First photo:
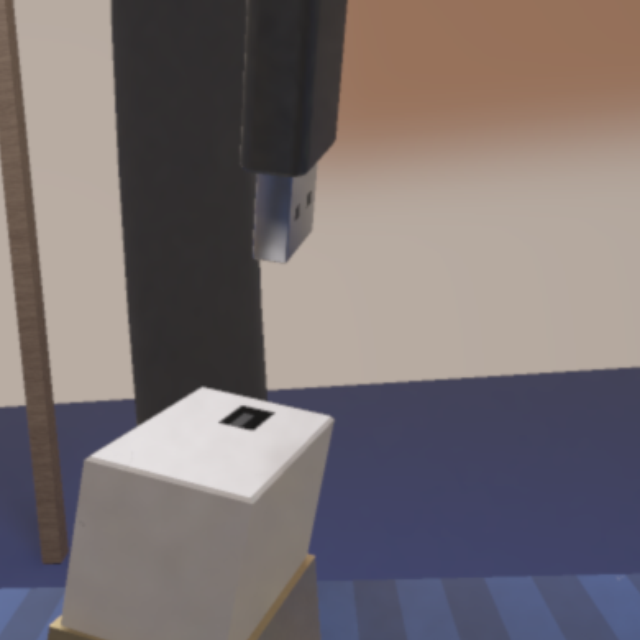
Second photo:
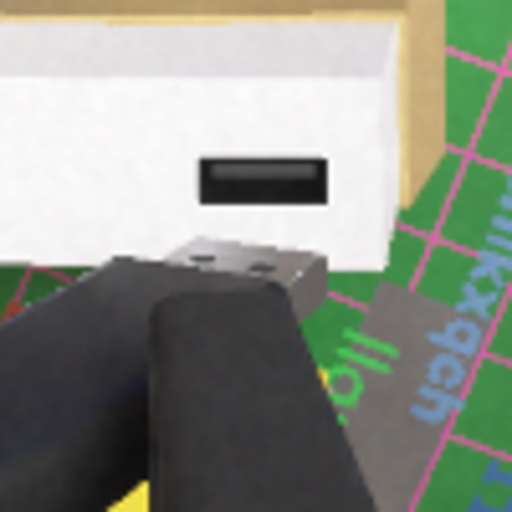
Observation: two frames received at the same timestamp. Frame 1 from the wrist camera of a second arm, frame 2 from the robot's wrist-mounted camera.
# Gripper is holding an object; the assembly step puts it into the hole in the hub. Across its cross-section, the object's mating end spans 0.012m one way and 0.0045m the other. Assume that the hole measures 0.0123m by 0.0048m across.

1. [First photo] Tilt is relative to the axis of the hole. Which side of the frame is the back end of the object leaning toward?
Left
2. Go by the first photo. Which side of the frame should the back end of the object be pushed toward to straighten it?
Right
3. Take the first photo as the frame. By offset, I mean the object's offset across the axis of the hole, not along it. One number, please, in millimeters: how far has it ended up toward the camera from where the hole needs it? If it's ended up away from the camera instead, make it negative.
-3 mm
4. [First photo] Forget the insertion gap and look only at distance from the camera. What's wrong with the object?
Too far from the camera.
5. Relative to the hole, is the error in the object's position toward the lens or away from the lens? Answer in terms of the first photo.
Away from the lens
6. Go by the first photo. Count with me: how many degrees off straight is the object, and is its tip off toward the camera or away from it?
16 degrees, away from the camera.
